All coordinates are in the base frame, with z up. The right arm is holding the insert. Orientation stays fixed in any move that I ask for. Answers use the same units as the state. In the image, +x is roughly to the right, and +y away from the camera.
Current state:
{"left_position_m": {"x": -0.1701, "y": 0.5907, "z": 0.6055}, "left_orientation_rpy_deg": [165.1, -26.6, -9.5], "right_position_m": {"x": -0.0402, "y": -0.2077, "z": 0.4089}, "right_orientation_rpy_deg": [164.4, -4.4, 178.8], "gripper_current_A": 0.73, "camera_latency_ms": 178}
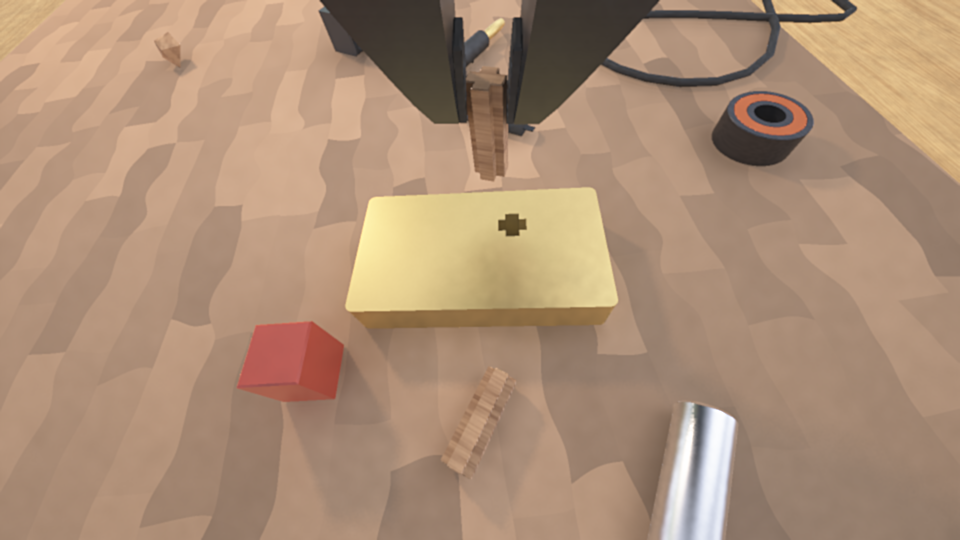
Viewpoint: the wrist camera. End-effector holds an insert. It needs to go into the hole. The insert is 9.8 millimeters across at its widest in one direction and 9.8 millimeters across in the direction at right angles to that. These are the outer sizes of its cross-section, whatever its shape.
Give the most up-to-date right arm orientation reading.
[164.4, -4.4, 178.8]

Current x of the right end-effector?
-0.0402

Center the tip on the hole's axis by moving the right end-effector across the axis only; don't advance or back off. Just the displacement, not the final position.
{"x": 0.0063, "y": -0.0049, "z": 0.0000}
